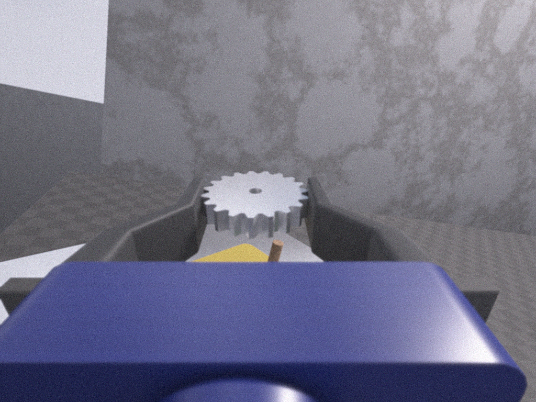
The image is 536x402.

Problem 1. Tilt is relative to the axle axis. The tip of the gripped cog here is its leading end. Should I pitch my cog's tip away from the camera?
No.
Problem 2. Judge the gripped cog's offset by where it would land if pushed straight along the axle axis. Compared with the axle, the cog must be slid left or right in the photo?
Right
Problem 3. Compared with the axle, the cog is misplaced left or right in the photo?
Left
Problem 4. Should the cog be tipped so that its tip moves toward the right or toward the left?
Its tip should move toward the left.
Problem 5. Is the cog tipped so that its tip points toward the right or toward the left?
Its tip points toward the right.
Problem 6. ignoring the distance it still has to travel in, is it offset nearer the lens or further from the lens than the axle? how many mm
nearer the lens, 8.5 mm
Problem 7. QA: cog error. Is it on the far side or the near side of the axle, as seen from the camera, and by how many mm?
Near side, 8.5 mm
